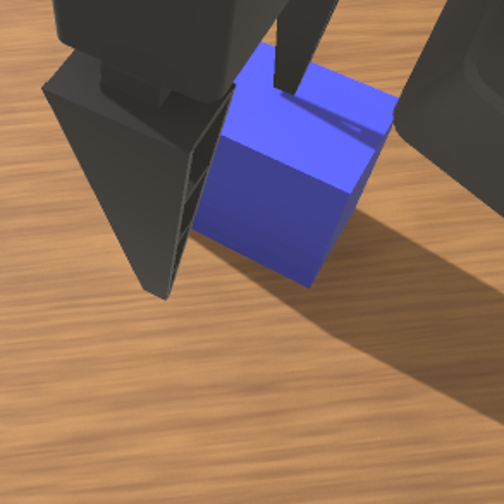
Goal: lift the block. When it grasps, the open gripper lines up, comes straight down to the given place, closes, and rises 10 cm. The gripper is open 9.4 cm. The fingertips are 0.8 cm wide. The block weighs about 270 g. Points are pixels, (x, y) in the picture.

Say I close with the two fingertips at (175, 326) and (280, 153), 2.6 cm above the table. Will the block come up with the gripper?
No
